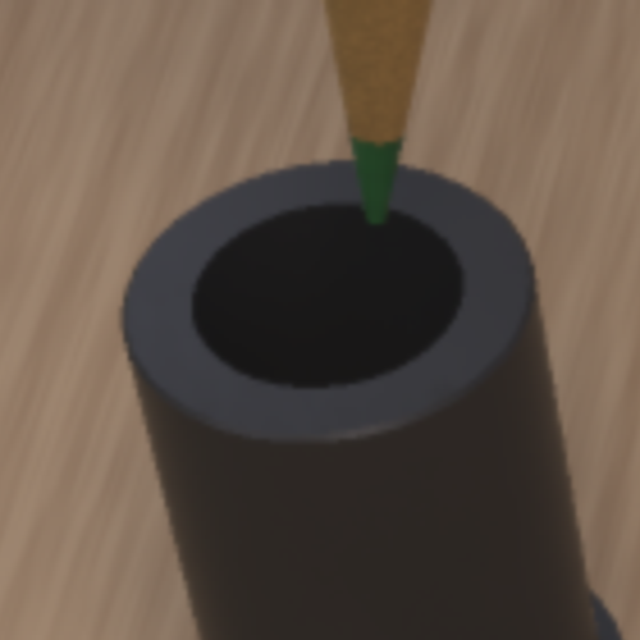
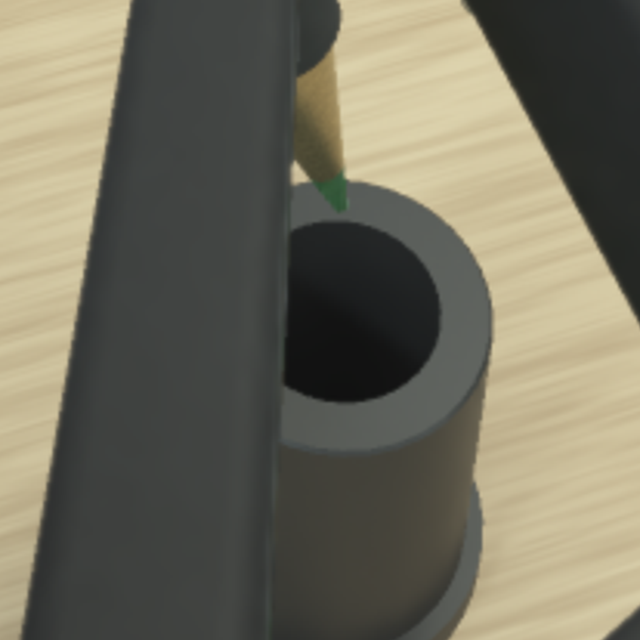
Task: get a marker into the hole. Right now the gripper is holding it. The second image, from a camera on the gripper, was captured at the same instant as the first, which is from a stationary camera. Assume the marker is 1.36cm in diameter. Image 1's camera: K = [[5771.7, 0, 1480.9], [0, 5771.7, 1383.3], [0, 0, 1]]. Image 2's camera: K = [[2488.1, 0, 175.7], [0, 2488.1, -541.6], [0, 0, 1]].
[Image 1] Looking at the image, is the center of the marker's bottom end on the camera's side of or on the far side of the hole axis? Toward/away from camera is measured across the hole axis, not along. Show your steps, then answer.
Image 1: bottom at (375, 219), hole at (328, 294)
Image 2: bottom at (340, 206), hole at (340, 309)
Let g be the gap along the axis, d the offset away from image 1's camera, and s the offset to the right in image 1
s ≈ 4.5 mm
In image 1 it looks 4.6 mm out along the axis: 0.75 g + 0.66 d = 4.6
In image 2 it looks 9.5 mm out along the axis: 0.52 g - 0.59 d + 0.62 s = 9.5
Solving: g = 9.1 mm, d = -3.4 mm
Final answer: camera's side
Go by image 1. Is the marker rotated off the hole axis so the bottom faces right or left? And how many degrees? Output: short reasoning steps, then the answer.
Bottom at (375, 219)
10 mm back along its center line: (376, 93)
If it were straight, that would be at (354, 111)
The difference has a component of 25.9 px right
At about 14.26 px/mm, that's 25.9 / 14.26 = 1.8 mm
Its top leans asin(1.8 / 10) = 10° that way, so its bottom points left
Final answer: 10° left
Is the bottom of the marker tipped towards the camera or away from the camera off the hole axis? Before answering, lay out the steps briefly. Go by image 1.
Bottom at (375, 219)
10 mm back along its center line: (376, 93)
If it were straight, that would be at (354, 111)
The difference has a component of 17.8 px away from the camera
At about 9.27 px/mm, that's 17.8 / 9.27 = 1.9 mm
Its top leans asin(1.9 / 10) = 11° that way, so its bottom points towards the camera
Final answer: towards
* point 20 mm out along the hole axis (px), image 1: (282, 81)
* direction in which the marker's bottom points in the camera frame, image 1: [-0.13, 0.77, 0.63]
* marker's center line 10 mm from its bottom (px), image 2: (316, 146)
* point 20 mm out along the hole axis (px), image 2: (348, 193)
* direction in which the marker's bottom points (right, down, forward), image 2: [0.27, 0.75, 0.60]
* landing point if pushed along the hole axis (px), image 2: (337, 258)
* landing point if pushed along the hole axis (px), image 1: (395, 314)
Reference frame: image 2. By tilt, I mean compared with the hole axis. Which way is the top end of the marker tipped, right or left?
It's tipped left.
